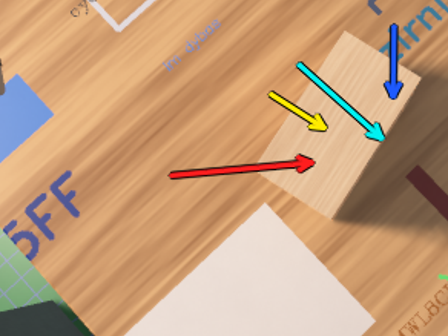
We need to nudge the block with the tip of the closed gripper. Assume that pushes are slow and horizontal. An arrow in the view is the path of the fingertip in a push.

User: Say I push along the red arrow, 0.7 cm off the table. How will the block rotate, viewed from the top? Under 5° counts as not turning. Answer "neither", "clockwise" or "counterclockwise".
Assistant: counterclockwise

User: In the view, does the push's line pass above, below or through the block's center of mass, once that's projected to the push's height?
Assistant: Below it

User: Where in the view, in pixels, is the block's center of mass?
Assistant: (338, 131)

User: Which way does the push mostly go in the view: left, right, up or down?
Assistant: right

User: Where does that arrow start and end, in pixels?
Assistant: From (171, 175) to (311, 162)
